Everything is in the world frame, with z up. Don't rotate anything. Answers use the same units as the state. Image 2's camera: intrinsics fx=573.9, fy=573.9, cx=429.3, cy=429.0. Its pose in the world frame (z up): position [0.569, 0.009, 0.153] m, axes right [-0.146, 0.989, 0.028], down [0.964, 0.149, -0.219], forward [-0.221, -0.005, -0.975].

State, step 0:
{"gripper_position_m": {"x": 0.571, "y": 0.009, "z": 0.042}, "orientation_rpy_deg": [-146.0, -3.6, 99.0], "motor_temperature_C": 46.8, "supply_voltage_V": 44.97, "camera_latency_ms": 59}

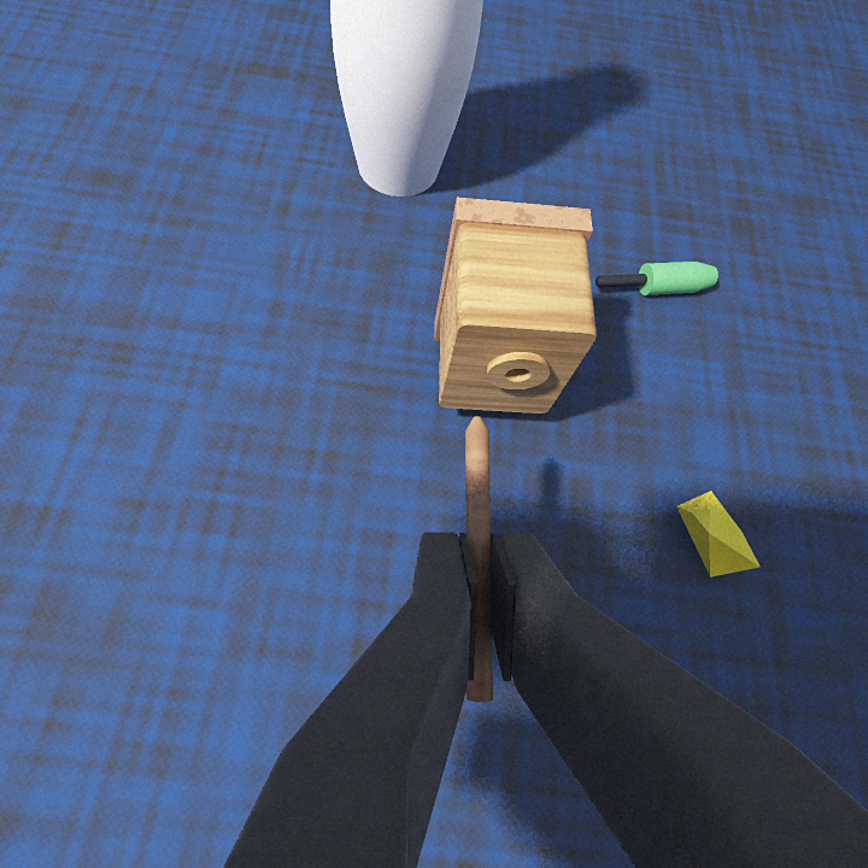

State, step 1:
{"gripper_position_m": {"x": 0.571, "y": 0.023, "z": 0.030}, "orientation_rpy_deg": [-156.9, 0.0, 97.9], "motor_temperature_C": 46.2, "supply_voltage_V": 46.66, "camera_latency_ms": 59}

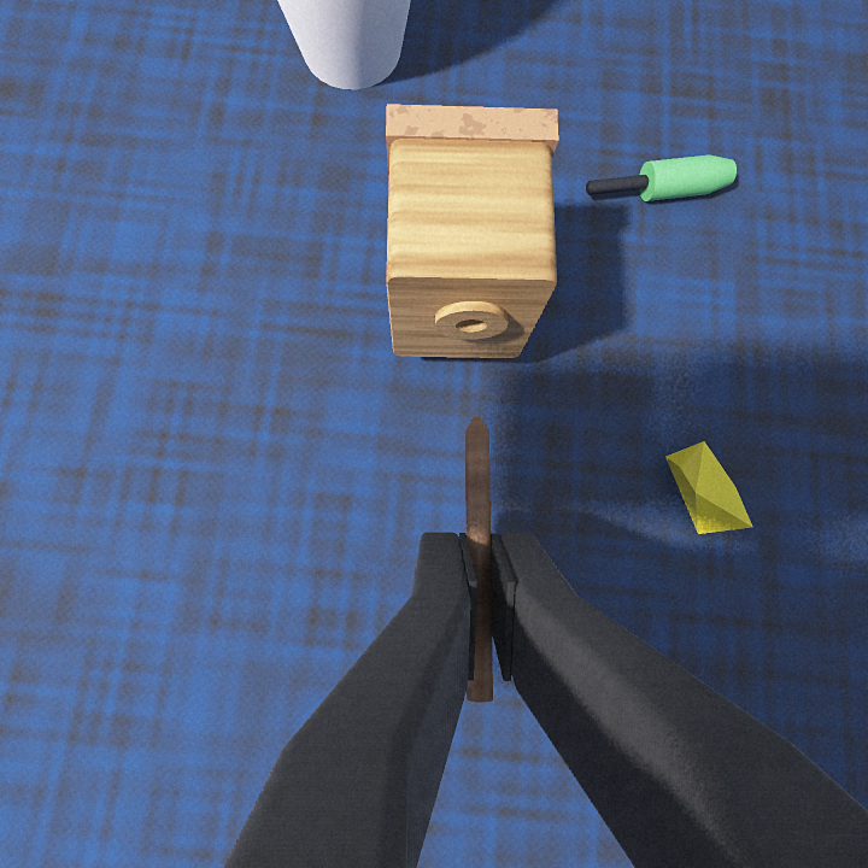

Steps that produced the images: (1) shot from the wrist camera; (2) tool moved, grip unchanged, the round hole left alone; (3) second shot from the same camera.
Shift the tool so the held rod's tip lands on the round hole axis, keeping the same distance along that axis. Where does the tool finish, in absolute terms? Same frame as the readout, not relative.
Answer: {"x": 0.571, "y": 0.022, "z": 0.032}

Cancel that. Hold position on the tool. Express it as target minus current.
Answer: {"x": 0.000, "y": 0.000, "z": 0.000}

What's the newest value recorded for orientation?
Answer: [-156.9, 0.0, 97.9]

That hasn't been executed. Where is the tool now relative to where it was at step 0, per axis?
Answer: {"x": 0.000, "y": 0.014, "z": -0.012}
